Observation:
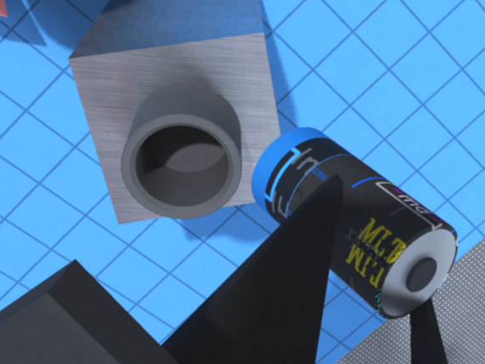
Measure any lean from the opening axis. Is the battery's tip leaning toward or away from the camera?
It's leaning toward the camera.
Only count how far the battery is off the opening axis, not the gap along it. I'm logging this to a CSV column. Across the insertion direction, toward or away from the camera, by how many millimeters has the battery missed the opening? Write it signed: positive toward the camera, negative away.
11
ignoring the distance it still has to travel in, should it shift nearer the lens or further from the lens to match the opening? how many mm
further from the lens, 11 mm
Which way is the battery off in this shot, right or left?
It's off to the right.
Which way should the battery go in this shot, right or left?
It should go left.
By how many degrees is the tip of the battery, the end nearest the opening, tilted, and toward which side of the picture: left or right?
31° to the left
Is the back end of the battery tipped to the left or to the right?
right
